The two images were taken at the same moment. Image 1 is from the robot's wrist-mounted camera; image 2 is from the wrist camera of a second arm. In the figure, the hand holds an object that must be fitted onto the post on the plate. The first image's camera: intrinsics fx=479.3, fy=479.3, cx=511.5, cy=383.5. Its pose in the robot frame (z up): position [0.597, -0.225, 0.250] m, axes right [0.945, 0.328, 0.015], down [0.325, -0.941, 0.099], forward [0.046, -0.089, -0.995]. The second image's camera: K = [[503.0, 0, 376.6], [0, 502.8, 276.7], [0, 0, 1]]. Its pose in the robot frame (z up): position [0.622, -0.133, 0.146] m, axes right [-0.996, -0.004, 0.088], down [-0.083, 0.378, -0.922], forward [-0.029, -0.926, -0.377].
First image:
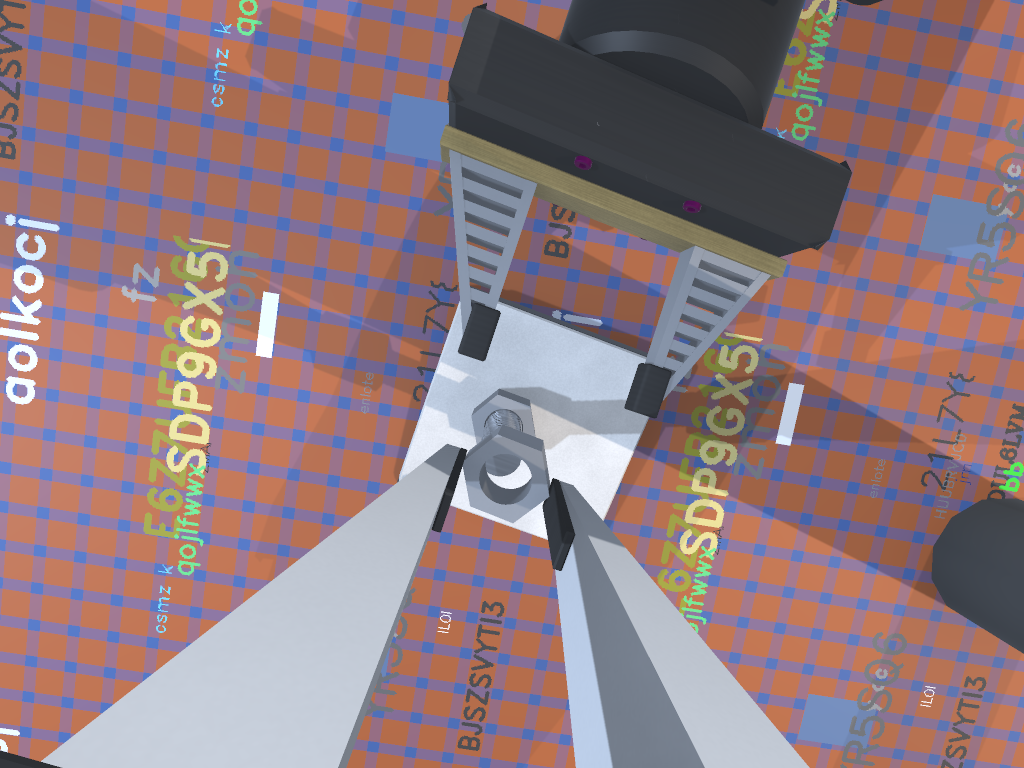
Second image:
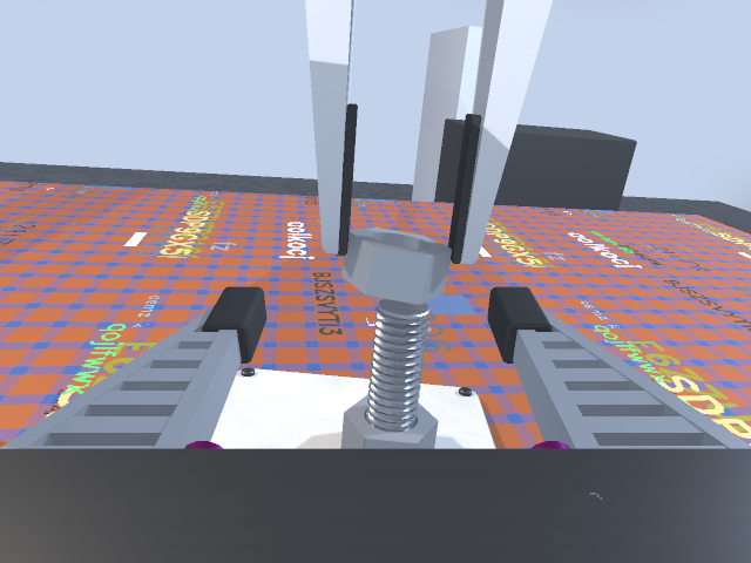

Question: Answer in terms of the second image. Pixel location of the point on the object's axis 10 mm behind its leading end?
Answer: (398, 252)
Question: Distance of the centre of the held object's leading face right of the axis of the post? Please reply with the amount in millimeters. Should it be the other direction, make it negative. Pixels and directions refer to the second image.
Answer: -3.8
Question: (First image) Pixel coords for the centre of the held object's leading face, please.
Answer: (509, 465)
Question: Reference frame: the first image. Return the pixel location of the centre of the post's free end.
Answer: (499, 456)
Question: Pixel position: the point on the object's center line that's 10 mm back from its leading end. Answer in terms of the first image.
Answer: (506, 475)
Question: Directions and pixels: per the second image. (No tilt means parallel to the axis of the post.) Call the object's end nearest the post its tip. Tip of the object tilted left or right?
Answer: Left
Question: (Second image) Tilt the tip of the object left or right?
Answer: Right
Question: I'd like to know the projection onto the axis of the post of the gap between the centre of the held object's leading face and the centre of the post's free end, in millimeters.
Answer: 5.7 mm
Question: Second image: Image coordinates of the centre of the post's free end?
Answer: (403, 305)
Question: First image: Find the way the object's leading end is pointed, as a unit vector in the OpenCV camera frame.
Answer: [0.10, -0.16, 0.98]
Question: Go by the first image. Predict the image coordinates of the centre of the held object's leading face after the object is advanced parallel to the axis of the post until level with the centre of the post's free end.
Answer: (510, 459)
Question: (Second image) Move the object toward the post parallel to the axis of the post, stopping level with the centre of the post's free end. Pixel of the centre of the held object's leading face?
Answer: (390, 304)
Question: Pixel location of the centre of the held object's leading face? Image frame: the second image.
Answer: (392, 286)
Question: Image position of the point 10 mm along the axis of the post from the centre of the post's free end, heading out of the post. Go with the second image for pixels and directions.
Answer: (407, 272)
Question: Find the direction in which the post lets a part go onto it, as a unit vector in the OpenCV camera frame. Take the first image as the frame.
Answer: [0.02, -0.19, 0.98]
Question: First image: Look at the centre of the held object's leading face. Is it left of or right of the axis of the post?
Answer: right
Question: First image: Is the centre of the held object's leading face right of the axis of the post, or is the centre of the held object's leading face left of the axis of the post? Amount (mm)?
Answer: right, 3.7 mm
